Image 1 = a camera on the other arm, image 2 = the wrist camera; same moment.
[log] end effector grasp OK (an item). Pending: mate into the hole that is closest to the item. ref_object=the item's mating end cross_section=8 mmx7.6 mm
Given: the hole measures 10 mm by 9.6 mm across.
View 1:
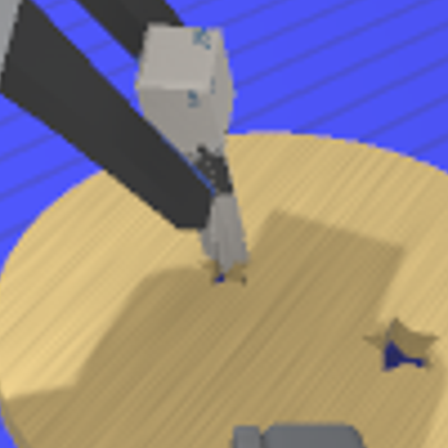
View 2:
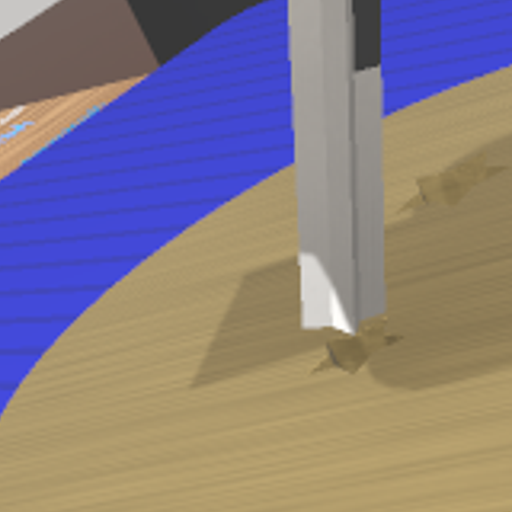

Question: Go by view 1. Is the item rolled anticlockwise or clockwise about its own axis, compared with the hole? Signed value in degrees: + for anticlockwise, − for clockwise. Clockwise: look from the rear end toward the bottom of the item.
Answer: 20
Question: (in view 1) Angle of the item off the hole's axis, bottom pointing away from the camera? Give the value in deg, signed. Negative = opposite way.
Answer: 22
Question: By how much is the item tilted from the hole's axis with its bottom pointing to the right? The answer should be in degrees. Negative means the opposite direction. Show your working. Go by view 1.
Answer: Bottom at (228, 252)
50 mm back along its center line: (189, 100)
If it were straight, that would be at (247, 14)
The difference has a component of 50.5 px to the left
At about 6.6 px/mm, that's 50.5 / 6.6 = 7.7 mm
Its rear end leans asin(7.7 / 50) = 9° that way, so its bottom points to the right
=> 9
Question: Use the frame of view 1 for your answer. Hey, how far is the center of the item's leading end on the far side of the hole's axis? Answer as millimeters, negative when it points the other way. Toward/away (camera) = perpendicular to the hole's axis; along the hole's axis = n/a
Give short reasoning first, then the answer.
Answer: View 1: bottom at (228, 252), hole at (226, 267)
View 2: bottom at (339, 313), hole at (355, 348)
Let g be the gap along the axis, d the offset away from view 1's camera, and s the offset to the right in view 1
s ≈ 0.1 mm
In view 1 it looks 2.7 mm out along the axis: 0.74 g + 0.68 d = 2.7
In view 2 it looks 0.1 mm across the axis (right is positive): -1.0 d + 0.07 s = 0.1
Solving: g = 3.7 mm, d = -0.1 mm
=> -0.1
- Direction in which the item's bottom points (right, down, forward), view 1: [0.19, 0.37, 0.91]
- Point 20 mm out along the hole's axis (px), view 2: (264, 161)
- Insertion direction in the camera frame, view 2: [0.40, 0.83, 0.39]
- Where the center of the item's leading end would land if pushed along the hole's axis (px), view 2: (355, 347)
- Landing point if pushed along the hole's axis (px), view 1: (227, 268)
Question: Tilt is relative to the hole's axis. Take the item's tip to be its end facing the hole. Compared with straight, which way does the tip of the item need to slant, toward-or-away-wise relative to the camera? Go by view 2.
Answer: Toward the camera
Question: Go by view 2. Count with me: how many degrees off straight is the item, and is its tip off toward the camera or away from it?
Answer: 11 degrees, away from the camera.
